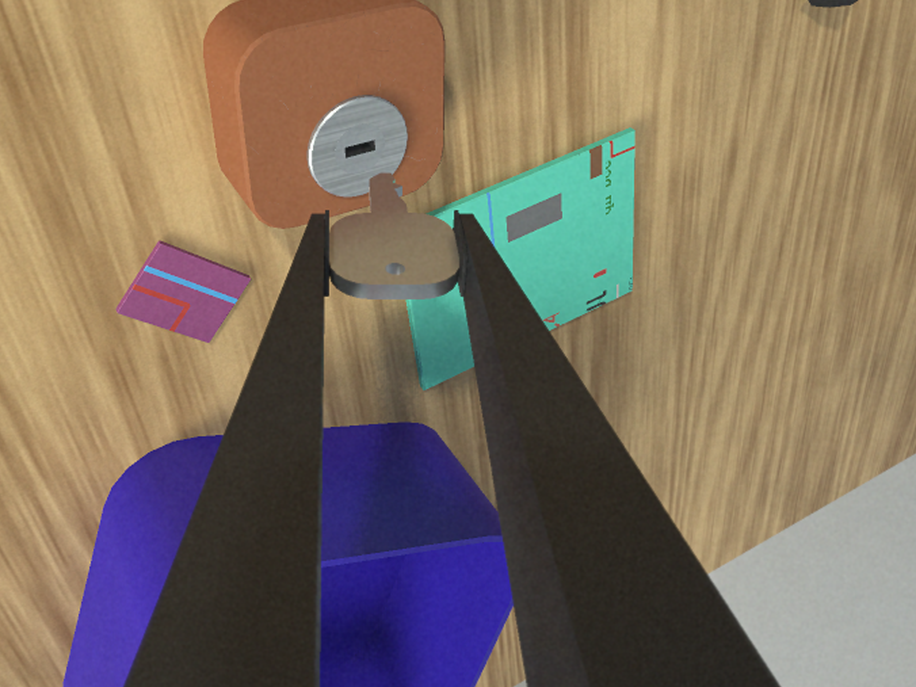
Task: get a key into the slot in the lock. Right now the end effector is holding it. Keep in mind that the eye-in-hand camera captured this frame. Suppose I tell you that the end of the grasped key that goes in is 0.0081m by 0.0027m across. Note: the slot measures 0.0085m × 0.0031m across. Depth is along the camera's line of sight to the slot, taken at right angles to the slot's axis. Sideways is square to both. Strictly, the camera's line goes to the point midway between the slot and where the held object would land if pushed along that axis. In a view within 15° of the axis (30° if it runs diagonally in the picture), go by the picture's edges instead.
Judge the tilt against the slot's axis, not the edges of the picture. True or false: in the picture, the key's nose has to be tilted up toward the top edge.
False
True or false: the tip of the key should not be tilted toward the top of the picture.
True
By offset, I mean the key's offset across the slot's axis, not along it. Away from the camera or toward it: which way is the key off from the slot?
toward
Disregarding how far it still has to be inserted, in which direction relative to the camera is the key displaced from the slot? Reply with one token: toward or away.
toward
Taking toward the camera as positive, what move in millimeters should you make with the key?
-2.4 mm
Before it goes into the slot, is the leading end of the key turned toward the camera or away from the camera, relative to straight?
away
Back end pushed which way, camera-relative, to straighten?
Away from the camera.
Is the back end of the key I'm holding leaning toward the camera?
Yes.
